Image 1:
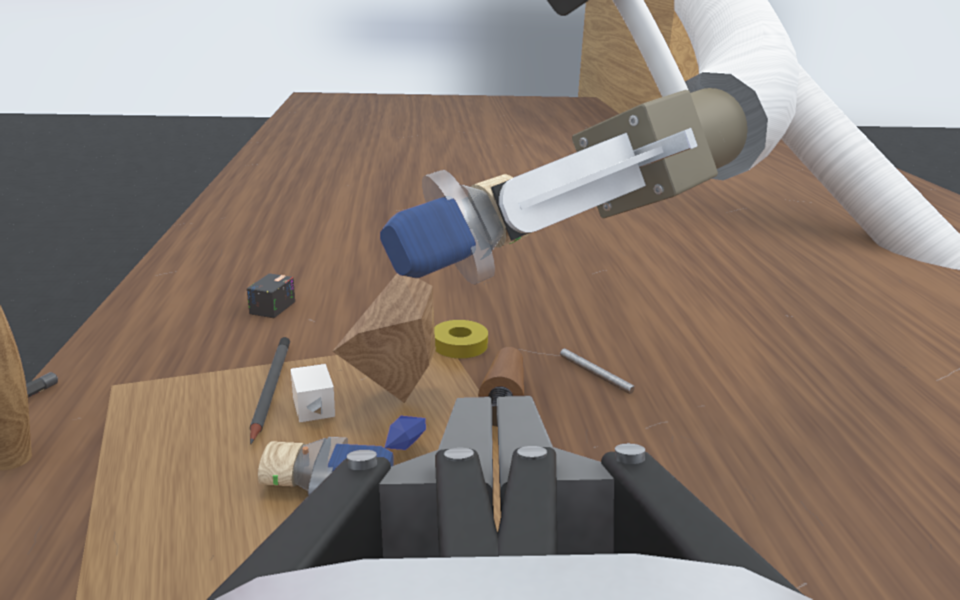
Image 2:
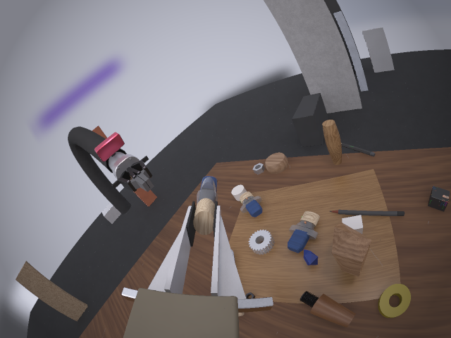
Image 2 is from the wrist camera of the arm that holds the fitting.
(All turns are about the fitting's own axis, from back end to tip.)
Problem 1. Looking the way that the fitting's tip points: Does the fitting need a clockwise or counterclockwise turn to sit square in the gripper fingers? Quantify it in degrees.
Counterclockwise, 8 degrees

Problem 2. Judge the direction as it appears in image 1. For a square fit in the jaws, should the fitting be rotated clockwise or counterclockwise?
Clockwise

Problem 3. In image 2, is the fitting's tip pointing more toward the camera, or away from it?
Away

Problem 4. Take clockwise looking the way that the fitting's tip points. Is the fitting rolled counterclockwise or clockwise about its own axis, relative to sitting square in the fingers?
Clockwise

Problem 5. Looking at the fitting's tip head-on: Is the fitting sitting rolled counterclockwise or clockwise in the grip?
Counterclockwise
